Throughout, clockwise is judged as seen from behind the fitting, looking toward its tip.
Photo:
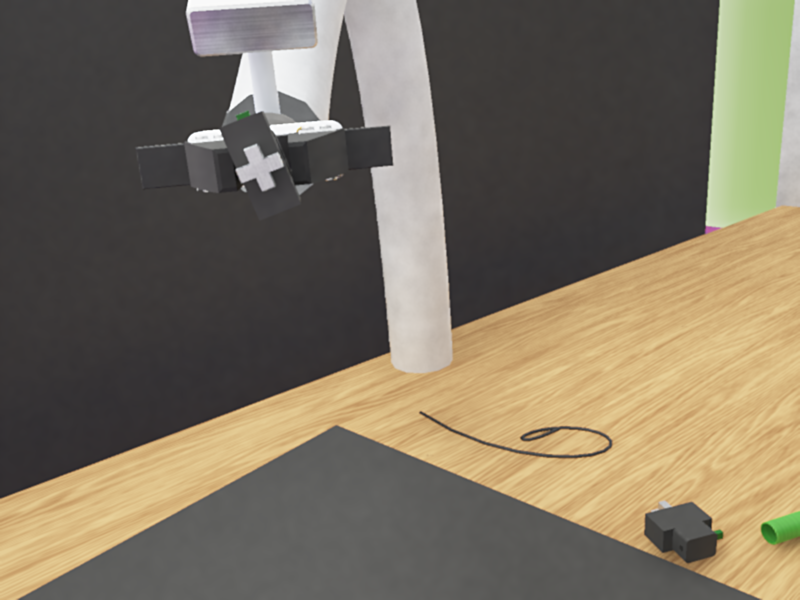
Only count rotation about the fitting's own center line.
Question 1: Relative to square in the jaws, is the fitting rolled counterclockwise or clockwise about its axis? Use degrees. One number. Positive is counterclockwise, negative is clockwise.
-16
